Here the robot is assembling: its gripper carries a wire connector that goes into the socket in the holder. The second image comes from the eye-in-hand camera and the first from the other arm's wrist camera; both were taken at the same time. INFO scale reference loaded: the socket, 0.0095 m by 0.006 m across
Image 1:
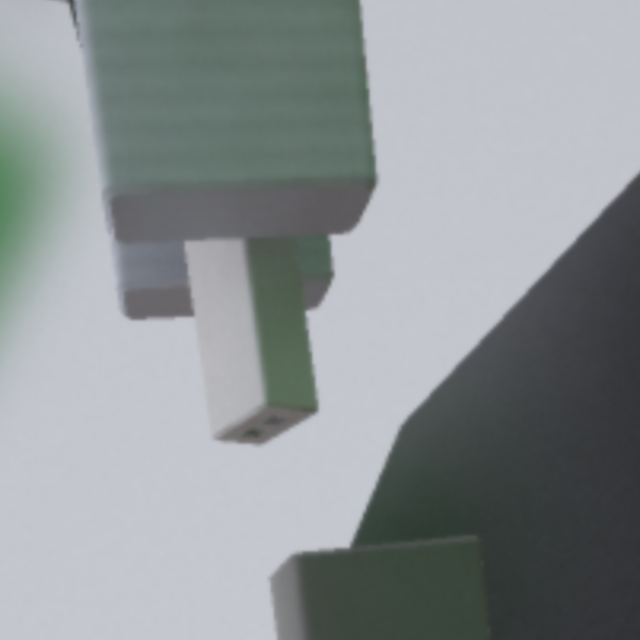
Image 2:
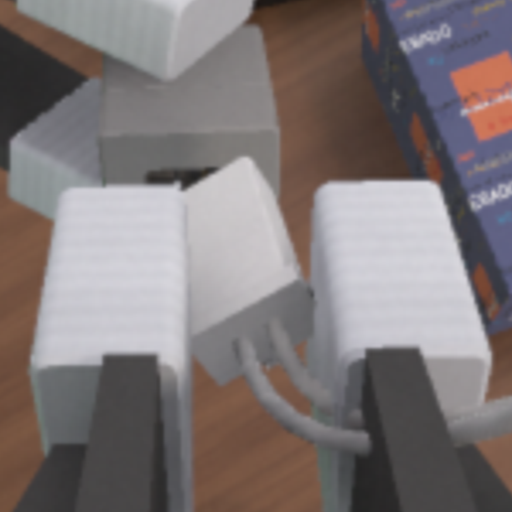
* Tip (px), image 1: (264, 427)
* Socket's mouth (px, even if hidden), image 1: (366, 556)
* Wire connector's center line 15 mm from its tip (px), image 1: (239, 247)
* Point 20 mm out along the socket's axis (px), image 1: (338, 308)
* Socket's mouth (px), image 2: (191, 193)
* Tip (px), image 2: (219, 197)
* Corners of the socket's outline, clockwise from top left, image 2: (144, 170), (236, 166), (236, 214), (148, 218)
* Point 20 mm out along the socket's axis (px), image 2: (198, 313)
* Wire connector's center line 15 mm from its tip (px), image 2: (247, 296)
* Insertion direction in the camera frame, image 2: [-0.07, -0.66, 0.75]
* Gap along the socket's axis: 11.7 mm
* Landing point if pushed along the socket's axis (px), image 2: (213, 133)
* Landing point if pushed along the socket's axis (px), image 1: (281, 566)

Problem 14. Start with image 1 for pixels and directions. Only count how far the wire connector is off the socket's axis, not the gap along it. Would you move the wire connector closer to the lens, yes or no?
Yes

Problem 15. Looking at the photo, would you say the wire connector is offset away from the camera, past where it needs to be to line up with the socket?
Yes

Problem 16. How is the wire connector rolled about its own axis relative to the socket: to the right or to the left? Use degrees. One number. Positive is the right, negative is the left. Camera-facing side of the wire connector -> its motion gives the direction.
29

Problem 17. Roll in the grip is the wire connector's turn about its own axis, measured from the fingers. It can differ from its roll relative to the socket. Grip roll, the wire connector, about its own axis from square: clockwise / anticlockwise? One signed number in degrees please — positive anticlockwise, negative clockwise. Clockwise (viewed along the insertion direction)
29

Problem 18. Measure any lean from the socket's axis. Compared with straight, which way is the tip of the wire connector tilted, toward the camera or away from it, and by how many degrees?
Toward the camera, 6°

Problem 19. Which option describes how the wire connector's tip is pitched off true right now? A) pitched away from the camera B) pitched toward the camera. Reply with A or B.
B

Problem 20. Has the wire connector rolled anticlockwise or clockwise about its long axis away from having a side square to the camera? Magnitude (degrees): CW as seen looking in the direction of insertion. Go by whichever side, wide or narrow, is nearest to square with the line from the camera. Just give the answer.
Anticlockwise, 36 degrees

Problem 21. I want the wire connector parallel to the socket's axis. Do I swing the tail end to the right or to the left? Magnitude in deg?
Right, 1 degree

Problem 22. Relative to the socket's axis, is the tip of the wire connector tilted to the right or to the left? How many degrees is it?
Right, 1 degree
